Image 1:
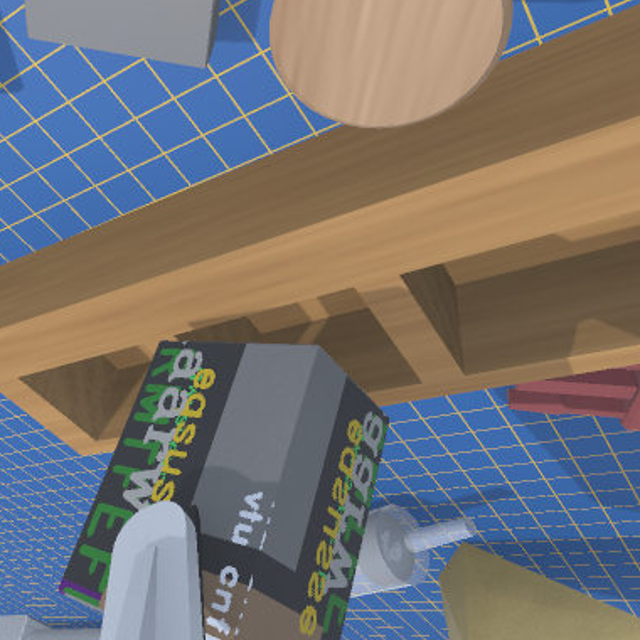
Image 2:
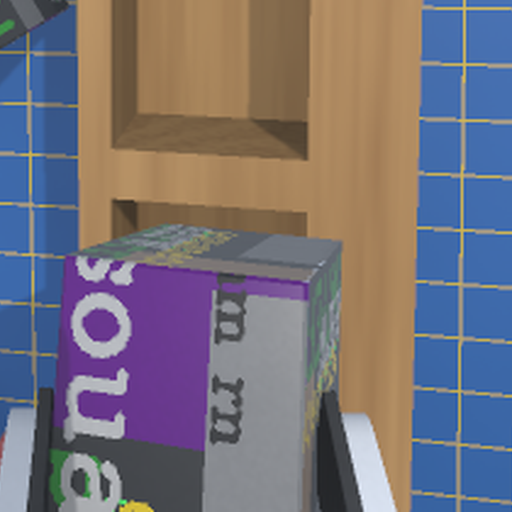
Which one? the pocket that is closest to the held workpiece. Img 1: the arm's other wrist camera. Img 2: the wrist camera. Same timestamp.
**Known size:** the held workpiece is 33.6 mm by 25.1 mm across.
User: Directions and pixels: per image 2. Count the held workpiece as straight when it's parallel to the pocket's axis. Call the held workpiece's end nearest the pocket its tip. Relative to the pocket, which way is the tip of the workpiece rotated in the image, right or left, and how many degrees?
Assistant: Right, 8 degrees
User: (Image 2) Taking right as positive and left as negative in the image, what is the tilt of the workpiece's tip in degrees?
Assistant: 8°
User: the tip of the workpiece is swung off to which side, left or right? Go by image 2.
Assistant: right
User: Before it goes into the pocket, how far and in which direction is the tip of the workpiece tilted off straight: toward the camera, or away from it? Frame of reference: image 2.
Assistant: 14° away from the camera
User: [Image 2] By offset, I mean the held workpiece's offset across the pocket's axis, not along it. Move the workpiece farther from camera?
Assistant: Yes
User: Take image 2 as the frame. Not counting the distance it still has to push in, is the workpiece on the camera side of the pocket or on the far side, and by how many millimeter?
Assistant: On the camera side, 1.6 mm.
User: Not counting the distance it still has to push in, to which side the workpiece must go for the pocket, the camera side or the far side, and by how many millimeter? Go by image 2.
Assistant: To the far side, 1.6 mm.
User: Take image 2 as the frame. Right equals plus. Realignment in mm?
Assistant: -6.4 mm
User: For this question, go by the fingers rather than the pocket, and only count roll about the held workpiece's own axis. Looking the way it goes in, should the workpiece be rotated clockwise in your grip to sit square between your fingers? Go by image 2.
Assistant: No
